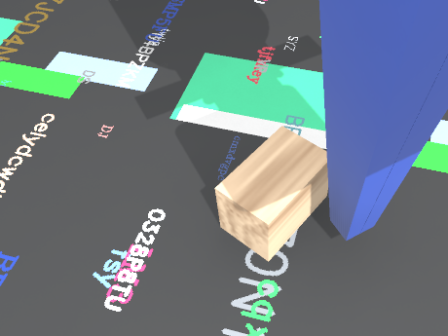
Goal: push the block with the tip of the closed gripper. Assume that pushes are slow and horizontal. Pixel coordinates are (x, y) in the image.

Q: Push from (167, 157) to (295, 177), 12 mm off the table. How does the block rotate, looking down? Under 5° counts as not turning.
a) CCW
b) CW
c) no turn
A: b
